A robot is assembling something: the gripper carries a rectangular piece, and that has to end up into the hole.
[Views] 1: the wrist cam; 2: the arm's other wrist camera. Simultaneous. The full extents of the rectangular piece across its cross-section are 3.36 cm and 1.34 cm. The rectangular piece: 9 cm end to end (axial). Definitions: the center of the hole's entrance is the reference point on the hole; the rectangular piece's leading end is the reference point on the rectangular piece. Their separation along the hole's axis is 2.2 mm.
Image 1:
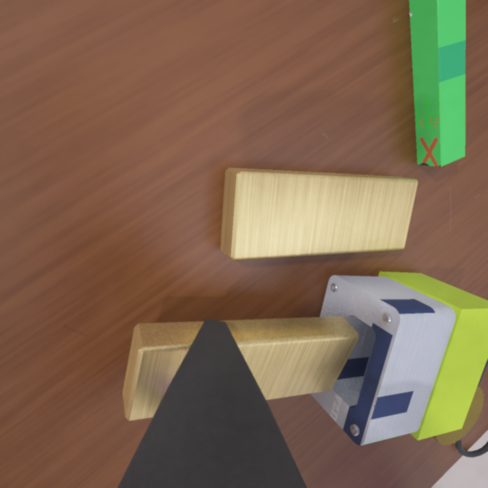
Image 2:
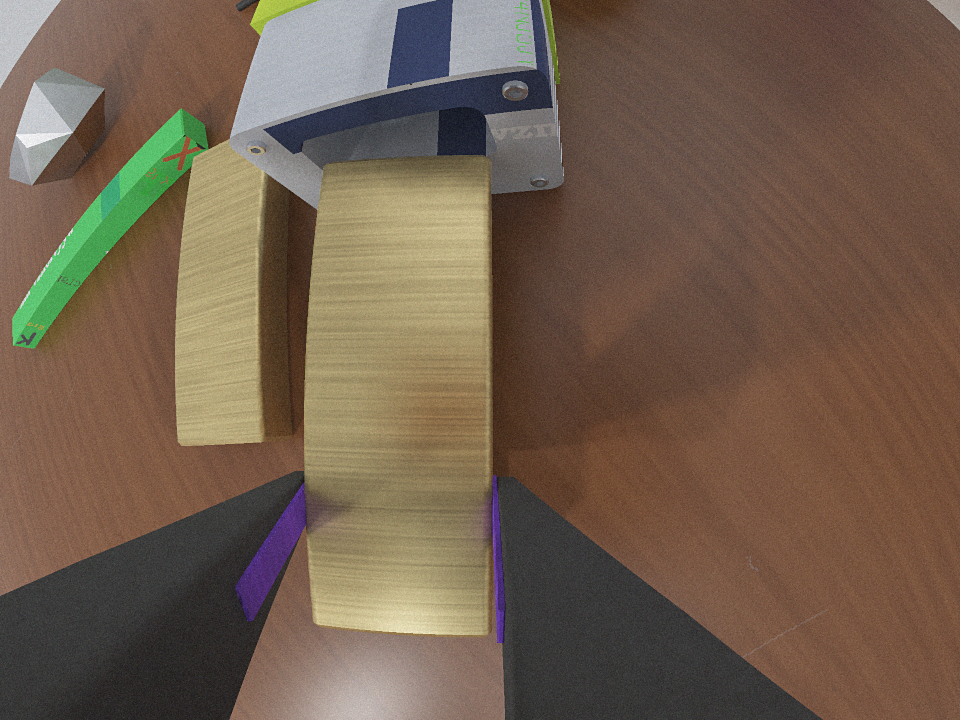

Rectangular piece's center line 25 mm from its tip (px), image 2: (402, 285)
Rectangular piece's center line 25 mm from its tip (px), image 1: (291, 357)
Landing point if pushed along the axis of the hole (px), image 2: (409, 161)
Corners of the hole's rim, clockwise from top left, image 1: (348, 311), (377, 331), (354, 411), (328, 385)
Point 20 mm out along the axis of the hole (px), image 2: (389, 238)

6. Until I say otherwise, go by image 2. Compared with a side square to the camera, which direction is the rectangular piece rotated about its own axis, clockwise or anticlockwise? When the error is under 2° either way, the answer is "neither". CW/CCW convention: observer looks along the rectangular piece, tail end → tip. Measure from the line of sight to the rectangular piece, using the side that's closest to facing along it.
Anticlockwise

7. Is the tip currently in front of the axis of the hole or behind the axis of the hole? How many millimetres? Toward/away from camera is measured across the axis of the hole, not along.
5.8 mm behind

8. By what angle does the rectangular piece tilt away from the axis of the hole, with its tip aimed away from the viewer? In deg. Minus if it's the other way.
0

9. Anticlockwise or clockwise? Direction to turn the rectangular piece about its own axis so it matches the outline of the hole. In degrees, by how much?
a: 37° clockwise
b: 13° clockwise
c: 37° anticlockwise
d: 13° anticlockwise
d

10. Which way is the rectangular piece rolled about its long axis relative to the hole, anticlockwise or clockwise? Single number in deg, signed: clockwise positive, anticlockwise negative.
13
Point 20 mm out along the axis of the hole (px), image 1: (314, 364)
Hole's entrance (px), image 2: (396, 146)
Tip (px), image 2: (408, 170)
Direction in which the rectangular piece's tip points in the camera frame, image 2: [0.00, -0.99, 0.11]
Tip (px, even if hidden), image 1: (337, 353)
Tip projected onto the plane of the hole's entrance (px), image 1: (341, 353)
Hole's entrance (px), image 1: (351, 360)

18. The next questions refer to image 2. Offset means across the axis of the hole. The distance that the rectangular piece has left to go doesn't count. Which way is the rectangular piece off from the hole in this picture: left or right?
right
